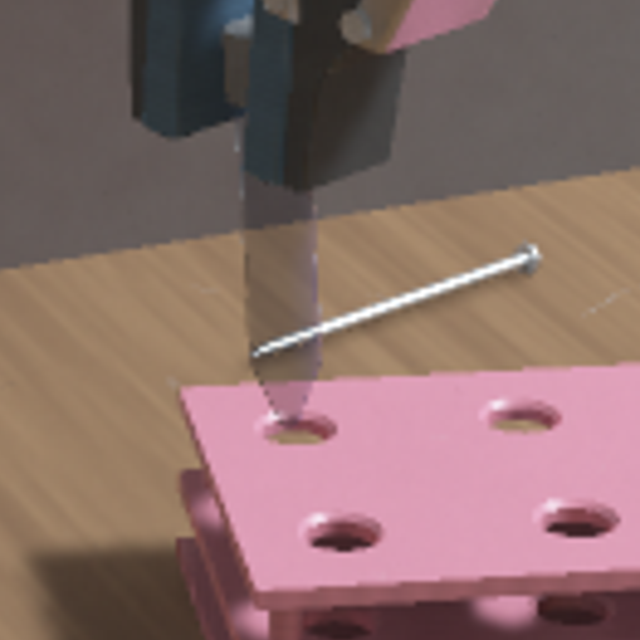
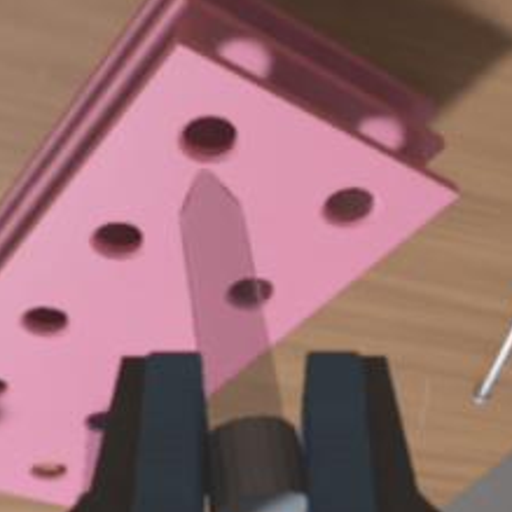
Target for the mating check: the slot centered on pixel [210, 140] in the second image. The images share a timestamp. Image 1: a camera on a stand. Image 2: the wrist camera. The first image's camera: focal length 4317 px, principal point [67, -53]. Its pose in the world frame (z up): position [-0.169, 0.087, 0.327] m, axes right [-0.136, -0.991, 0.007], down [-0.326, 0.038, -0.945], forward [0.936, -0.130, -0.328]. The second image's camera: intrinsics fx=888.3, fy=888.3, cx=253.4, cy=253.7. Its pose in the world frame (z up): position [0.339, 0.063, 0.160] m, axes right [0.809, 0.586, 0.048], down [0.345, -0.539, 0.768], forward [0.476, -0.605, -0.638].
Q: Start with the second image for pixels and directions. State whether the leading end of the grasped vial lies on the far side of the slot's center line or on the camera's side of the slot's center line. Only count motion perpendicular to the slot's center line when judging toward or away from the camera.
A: camera's side
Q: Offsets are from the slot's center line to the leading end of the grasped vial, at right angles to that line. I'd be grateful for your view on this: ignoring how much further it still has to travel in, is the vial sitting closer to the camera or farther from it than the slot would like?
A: closer
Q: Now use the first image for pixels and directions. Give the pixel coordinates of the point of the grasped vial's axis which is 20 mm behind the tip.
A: [282, 295]
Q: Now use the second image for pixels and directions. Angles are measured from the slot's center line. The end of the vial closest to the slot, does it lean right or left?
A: It leans left.
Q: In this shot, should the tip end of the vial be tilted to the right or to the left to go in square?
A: It should be tilted to the right.
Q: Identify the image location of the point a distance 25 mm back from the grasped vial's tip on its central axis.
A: [223, 290]
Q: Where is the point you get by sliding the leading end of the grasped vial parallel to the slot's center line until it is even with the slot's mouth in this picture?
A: [202, 87]
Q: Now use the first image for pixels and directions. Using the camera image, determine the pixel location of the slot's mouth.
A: [340, 531]
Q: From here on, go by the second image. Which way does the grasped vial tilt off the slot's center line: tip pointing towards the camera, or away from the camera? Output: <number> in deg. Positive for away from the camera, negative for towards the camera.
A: 0
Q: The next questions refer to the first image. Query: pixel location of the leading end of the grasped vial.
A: [288, 423]
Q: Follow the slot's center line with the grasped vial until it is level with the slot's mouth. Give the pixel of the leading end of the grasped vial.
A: [284, 560]
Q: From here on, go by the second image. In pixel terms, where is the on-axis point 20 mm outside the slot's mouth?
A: [212, 215]
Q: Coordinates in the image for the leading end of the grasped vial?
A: [204, 173]
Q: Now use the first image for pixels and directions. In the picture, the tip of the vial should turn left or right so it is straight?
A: left
